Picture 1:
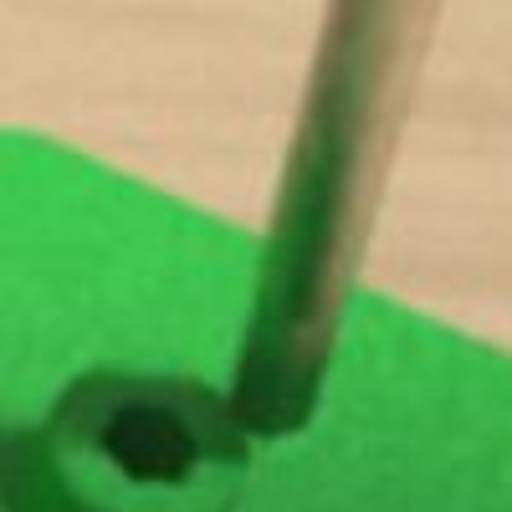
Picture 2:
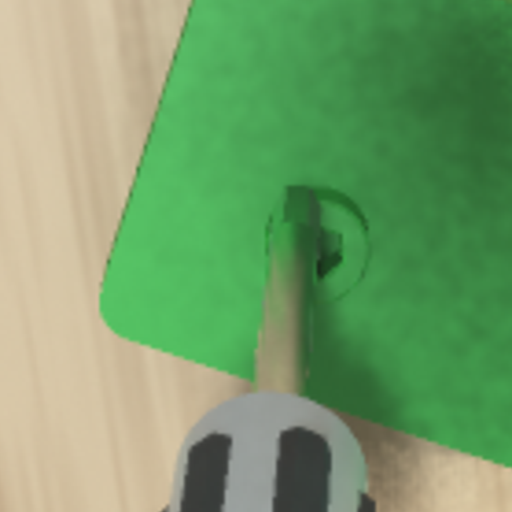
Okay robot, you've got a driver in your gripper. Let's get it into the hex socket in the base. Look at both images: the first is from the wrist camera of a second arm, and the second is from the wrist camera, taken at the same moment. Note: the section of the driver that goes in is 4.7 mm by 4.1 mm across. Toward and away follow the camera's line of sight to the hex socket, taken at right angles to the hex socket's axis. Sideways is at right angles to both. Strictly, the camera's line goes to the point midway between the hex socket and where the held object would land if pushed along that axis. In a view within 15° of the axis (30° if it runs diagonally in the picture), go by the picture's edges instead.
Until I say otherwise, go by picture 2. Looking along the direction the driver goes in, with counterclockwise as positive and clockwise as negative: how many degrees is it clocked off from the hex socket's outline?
18°
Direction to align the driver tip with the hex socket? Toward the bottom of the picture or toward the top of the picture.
Down
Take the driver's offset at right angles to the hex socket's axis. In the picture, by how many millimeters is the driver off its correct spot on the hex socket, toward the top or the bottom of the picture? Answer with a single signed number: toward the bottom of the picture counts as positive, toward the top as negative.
-5.2 mm
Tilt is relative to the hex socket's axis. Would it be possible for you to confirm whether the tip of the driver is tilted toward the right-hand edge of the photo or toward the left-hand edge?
It is tilted toward the right-hand edge.
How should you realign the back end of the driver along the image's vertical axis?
Tilt it up
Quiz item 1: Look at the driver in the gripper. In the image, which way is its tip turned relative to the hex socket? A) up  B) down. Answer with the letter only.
A
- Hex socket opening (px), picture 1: [151, 439]
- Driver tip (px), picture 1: [267, 407]
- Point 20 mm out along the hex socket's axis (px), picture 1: [271, 210]
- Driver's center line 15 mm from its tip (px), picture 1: [321, 218]
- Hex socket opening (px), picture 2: [318, 253]
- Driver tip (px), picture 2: [297, 205]
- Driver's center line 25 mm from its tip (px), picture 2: [287, 309]
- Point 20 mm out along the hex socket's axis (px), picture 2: [322, 310]
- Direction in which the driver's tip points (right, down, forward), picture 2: [0.05, -0.56, 0.82]
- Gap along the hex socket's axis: 1.7 mm
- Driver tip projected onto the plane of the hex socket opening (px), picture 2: [297, 200]
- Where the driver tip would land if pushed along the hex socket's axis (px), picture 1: [257, 424]
